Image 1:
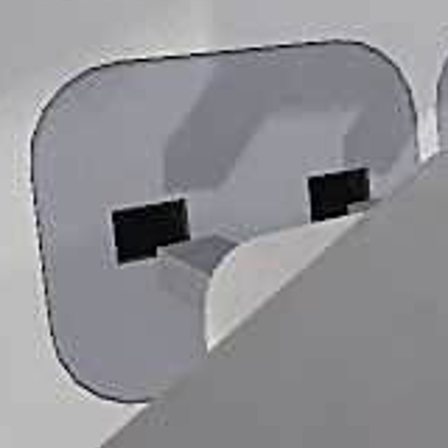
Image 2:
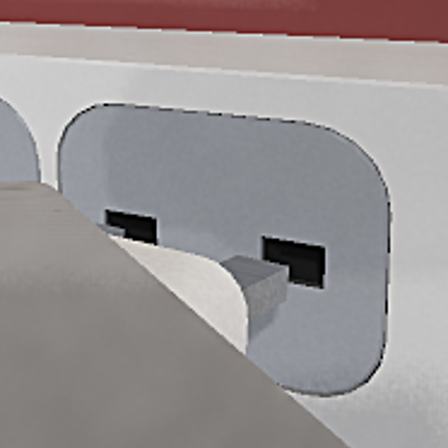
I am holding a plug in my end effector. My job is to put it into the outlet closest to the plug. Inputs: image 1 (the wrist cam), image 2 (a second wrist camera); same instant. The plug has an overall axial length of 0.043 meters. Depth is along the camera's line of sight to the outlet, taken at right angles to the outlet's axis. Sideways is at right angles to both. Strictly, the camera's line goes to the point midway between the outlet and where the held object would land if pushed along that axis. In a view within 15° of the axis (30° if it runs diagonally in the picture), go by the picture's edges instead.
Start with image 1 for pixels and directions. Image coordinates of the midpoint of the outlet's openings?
[251, 212]
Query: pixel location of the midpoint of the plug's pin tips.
[283, 236]
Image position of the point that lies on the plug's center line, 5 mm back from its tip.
[310, 247]
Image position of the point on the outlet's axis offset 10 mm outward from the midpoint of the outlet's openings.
[291, 221]
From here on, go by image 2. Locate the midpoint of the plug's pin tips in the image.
[180, 256]
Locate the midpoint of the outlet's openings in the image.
[207, 246]
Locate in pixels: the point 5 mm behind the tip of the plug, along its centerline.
[157, 266]
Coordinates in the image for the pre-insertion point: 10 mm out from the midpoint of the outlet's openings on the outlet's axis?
[171, 277]
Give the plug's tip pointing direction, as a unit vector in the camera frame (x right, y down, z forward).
[0.67, -0.15, 0.72]
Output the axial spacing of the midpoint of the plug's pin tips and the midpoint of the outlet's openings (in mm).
7.7
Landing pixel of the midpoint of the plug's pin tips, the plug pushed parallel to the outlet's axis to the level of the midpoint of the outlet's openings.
[207, 233]
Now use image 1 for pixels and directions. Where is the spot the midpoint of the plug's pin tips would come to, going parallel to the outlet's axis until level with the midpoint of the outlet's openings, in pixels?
[252, 228]
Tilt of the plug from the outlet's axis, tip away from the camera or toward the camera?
toward
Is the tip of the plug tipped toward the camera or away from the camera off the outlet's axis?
toward
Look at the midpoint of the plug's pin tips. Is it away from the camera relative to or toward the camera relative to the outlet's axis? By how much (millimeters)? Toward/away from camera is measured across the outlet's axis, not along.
0.7 mm away
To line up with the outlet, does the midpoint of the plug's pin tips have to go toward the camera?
yes
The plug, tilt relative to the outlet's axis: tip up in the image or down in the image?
up
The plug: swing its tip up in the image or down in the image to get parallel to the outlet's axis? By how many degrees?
5° down
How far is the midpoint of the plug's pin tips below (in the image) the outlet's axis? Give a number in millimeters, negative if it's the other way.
1.7
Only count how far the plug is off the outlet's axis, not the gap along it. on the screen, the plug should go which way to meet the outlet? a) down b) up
b
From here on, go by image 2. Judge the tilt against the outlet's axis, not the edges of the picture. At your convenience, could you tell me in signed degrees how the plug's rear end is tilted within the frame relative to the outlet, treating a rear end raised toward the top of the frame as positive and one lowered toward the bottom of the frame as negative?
+10°
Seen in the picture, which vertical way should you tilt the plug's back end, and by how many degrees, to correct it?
Down, 10°
